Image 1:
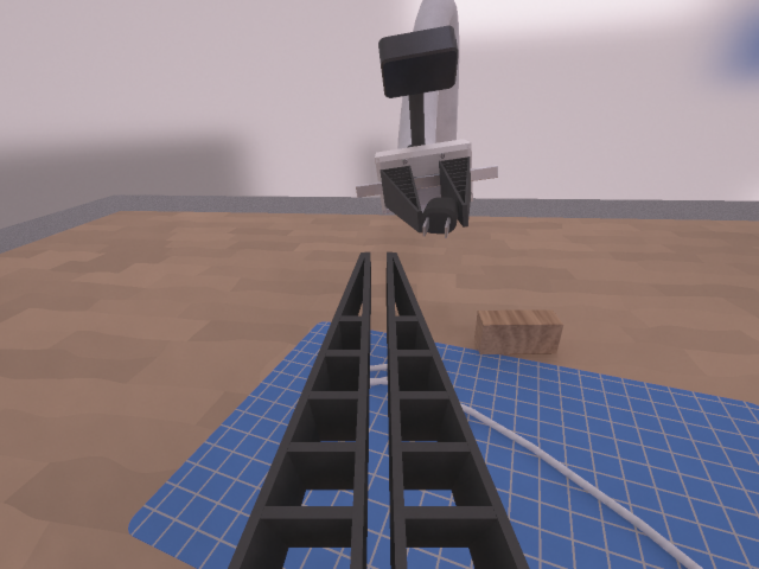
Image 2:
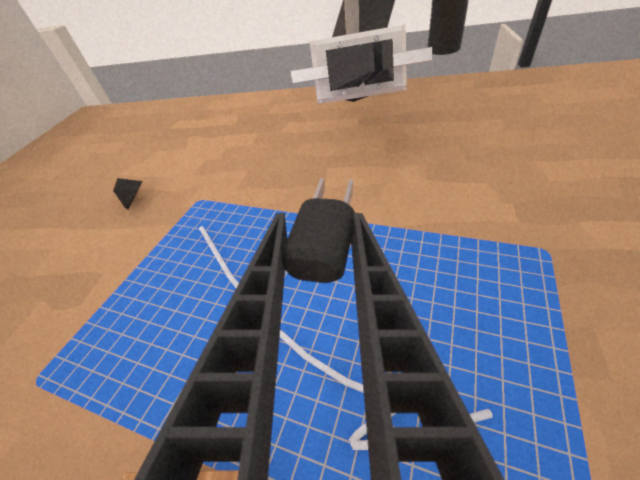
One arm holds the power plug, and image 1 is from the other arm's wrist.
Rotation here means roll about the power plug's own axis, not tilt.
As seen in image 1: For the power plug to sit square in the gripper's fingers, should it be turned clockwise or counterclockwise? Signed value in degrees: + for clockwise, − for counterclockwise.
-5.6

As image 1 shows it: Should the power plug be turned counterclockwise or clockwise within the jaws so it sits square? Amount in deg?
5.6 degrees counterclockwise
